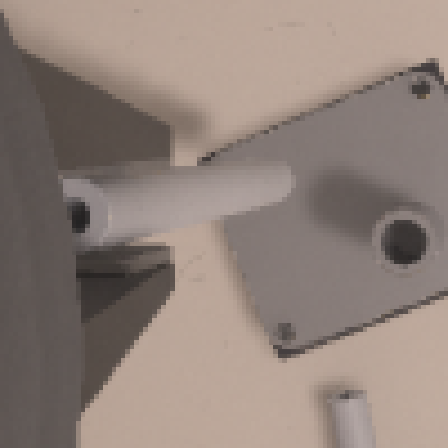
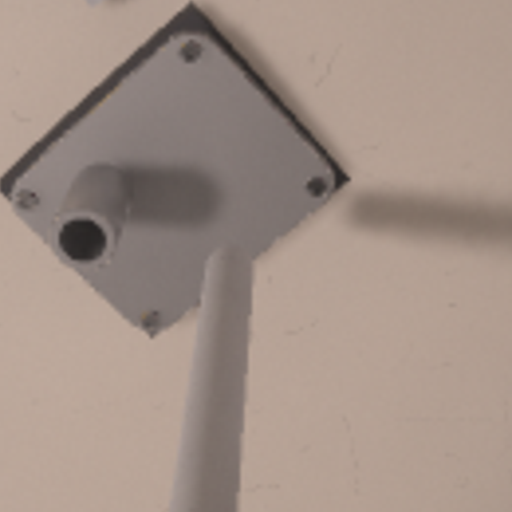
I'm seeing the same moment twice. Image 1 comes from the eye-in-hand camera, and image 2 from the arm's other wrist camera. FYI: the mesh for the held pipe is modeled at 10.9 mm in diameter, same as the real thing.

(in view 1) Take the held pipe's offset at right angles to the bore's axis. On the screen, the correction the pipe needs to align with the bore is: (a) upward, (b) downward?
(b) downward
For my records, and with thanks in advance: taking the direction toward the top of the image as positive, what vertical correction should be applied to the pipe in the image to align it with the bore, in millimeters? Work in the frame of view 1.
-15.0 mm
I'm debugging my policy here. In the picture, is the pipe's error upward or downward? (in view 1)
Upward
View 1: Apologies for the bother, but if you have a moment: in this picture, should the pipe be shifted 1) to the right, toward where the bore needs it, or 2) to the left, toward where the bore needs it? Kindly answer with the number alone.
1
